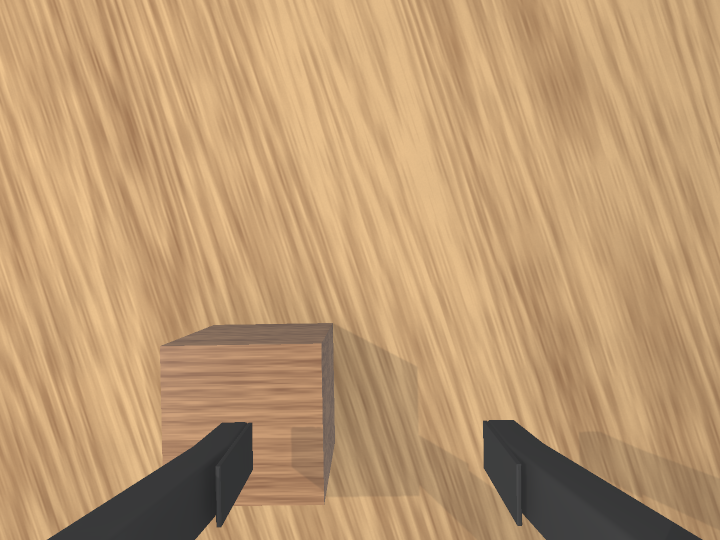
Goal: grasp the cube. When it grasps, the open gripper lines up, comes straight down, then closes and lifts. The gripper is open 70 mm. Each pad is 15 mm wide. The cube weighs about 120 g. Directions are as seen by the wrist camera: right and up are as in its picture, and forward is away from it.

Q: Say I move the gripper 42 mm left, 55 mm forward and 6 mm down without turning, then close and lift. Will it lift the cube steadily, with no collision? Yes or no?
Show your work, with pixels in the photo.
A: Open fingertips: (184, 410) and (348, 409)
Their height above the table: 29 mm
Way in: clear.
The fingers overlap it by 29 mm from their tips.
Width at the pads: 58 mm
Once gripped, the pads press on it head-on.
Weight: about 120 g
Center of mass: (260, 401), 4 mm horizontally from the middle of where it's gripped
The pads can hold that.
Answer: Yes

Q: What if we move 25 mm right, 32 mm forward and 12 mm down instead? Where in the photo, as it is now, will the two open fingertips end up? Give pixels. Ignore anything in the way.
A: (339, 445) and (527, 443)

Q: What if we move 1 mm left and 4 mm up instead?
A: (249, 431) and (479, 429)
